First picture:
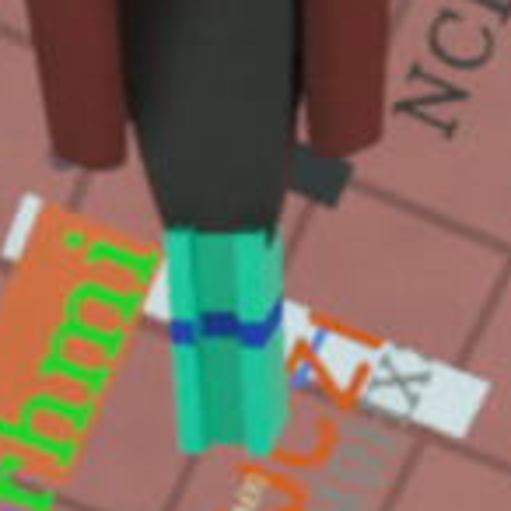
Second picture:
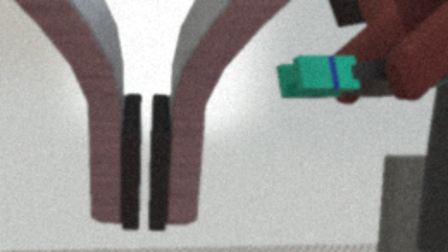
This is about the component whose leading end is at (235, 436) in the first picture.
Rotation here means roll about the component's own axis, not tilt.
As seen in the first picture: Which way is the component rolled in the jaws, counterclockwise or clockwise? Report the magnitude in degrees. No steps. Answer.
14.3° clockwise
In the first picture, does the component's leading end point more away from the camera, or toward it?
Away
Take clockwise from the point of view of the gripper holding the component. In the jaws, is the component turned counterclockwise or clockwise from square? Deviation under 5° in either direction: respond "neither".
Clockwise
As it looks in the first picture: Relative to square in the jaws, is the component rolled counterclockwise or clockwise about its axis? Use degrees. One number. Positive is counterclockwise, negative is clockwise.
-14.3
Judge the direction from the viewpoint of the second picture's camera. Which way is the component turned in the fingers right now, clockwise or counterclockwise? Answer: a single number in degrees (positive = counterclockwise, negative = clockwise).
14.3
